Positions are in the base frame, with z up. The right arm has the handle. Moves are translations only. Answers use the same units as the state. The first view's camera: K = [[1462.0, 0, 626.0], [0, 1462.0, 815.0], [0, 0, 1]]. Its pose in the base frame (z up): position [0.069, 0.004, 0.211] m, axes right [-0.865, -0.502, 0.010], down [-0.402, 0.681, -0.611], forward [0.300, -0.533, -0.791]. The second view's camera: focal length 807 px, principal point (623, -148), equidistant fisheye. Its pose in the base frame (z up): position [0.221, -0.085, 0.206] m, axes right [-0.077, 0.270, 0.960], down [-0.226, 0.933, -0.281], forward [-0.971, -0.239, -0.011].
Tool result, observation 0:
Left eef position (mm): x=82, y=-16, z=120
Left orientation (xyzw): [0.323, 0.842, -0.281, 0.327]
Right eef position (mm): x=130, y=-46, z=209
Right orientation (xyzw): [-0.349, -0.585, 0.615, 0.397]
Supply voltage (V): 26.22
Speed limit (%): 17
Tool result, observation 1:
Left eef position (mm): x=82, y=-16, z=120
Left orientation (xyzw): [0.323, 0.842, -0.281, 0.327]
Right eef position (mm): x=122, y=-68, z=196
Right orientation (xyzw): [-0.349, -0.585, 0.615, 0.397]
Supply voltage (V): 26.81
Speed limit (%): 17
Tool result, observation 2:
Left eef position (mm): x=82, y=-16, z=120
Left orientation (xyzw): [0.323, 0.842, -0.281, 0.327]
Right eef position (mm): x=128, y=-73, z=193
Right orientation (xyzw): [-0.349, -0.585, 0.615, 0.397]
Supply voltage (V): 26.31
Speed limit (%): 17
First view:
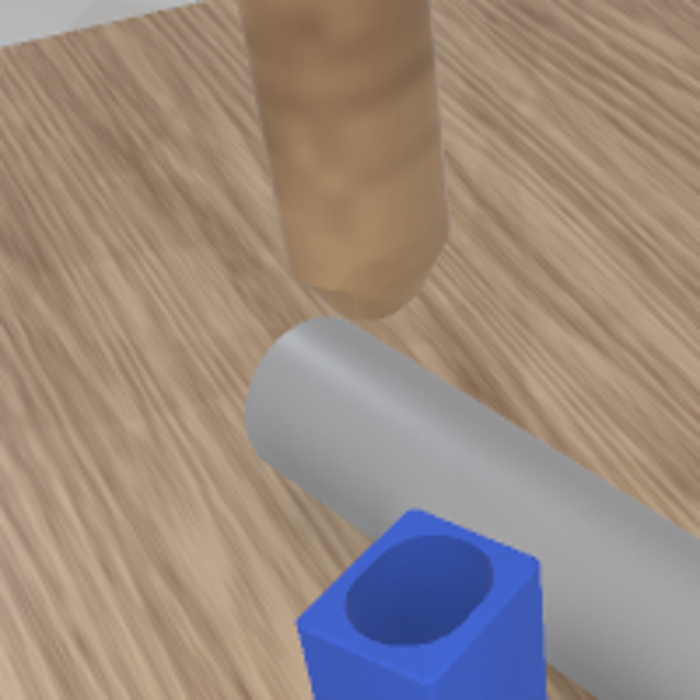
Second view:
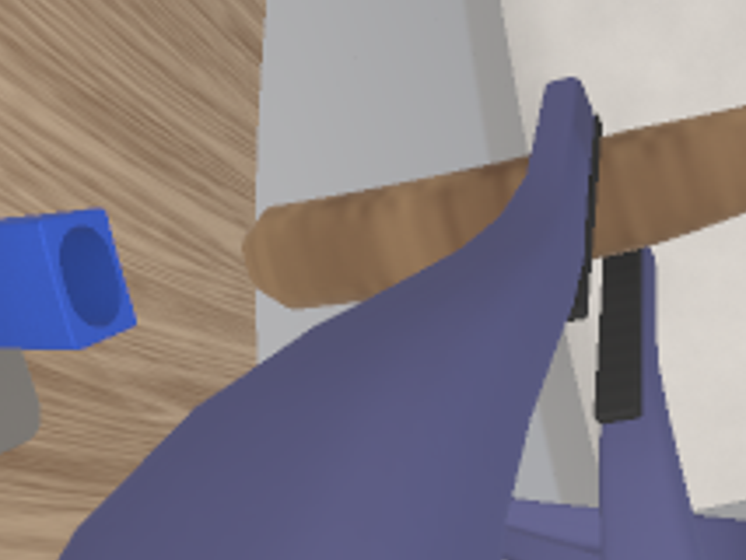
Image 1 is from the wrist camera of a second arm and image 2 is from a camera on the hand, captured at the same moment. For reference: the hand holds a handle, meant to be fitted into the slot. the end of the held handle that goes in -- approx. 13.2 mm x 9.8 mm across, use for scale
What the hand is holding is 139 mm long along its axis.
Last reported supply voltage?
26.31 V
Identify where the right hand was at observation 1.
x=122, y=-68, z=196
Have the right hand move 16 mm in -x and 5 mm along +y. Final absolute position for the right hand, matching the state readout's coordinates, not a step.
x=112, y=-68, z=193
